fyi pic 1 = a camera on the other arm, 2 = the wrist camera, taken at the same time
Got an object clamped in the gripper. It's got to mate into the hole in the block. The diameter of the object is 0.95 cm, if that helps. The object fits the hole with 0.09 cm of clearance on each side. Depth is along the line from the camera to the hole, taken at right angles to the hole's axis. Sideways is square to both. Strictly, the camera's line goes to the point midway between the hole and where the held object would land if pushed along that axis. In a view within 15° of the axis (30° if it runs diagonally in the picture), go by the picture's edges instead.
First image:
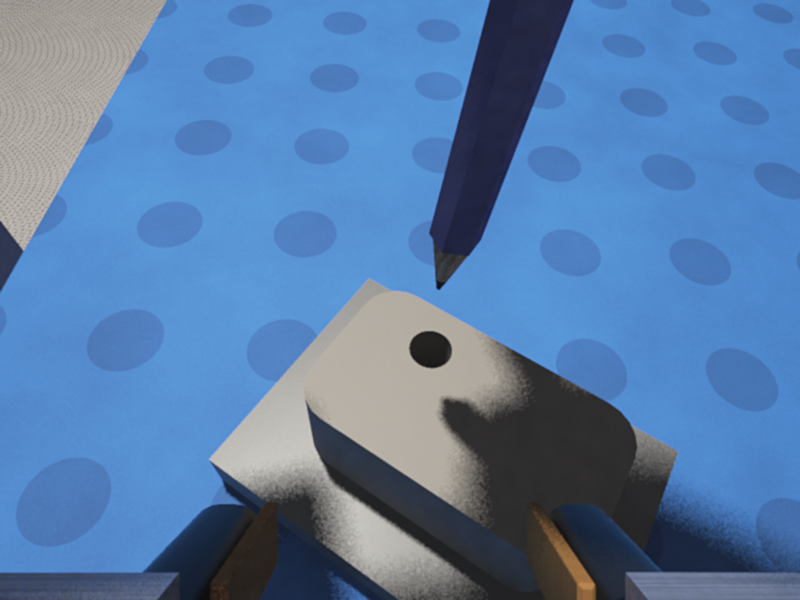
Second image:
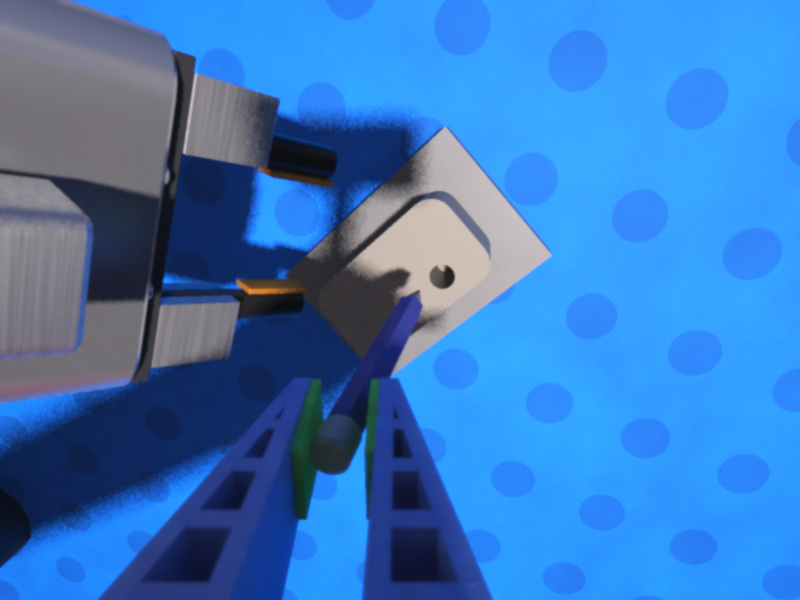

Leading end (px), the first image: [438, 288]
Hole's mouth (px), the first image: [430, 349]
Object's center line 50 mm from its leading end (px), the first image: [509, 67]
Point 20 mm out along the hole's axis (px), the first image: [439, 305]
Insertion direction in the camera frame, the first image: [-0.06, 0.57, 0.82]
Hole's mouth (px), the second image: [442, 276]
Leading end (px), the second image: [418, 291]
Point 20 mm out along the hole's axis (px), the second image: [437, 289]
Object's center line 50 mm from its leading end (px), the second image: [386, 350]
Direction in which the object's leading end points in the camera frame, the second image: [0.22, -0.36, 0.91]
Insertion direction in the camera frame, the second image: [0.17, -0.31, 0.94]
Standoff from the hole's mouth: 35.5 mm
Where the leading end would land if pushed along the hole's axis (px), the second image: [429, 267]
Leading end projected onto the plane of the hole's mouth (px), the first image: [422, 370]
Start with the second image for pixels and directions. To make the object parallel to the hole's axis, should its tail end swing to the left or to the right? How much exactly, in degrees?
Right, 1°
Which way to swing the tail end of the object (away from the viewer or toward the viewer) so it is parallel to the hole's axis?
Toward
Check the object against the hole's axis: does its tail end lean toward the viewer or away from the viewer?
Away
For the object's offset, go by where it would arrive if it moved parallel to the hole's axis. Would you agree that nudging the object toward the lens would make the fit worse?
Yes
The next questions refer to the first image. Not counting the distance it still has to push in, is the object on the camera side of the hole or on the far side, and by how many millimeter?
On the camera side, 6.8 mm.
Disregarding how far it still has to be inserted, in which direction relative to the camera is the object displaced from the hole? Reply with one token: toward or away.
toward
